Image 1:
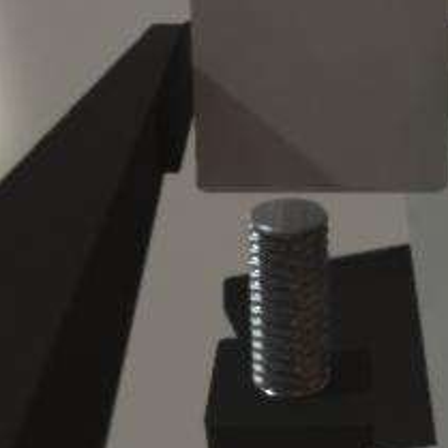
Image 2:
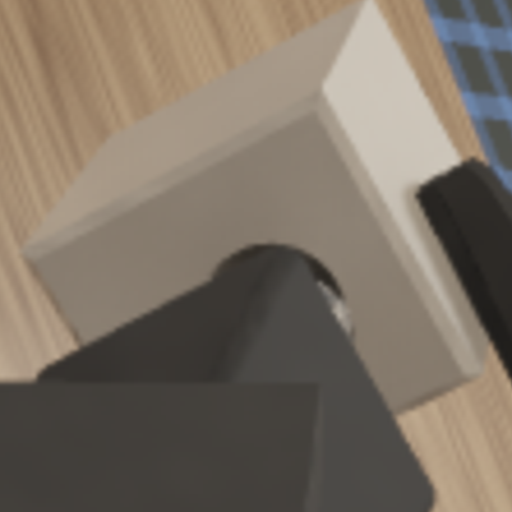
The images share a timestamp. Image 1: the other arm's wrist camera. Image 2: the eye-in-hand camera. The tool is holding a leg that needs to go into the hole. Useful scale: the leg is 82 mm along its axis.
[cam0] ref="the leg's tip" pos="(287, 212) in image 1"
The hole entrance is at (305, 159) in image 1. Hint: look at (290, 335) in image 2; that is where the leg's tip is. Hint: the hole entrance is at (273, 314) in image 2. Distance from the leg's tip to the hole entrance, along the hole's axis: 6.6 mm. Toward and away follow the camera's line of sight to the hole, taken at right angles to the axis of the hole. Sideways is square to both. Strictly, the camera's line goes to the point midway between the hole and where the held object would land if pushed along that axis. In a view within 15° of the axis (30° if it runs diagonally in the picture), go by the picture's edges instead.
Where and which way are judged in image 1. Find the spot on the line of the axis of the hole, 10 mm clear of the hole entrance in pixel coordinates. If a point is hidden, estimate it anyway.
(306, 238)
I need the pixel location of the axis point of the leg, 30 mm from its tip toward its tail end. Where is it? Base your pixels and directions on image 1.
(292, 429)
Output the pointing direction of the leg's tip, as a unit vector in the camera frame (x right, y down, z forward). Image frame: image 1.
[-0.02, -0.96, -0.29]
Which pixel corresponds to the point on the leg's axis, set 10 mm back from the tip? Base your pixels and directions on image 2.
(267, 378)
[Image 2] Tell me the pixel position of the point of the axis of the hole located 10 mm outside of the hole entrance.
(254, 358)
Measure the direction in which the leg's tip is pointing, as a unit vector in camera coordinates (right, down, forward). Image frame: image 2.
[0.13, -0.41, 0.90]
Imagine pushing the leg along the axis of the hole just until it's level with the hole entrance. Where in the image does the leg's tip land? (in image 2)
(301, 307)
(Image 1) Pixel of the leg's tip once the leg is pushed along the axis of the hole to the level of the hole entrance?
(286, 161)
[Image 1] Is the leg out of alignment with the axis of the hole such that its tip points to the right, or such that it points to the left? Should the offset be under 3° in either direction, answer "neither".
neither
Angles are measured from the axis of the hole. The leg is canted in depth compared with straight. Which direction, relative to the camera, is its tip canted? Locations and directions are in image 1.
Toward the camera
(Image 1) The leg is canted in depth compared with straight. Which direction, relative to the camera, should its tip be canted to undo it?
Away from the camera
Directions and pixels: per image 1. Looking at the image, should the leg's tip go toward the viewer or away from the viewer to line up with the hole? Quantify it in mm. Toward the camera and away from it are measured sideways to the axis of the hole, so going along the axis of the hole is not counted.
away, 0.4 mm
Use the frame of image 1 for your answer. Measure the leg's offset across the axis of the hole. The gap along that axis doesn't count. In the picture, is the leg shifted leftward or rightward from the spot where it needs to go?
It's shifted leftward.
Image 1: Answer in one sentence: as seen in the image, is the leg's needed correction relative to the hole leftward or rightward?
Its needed correction is rightward.
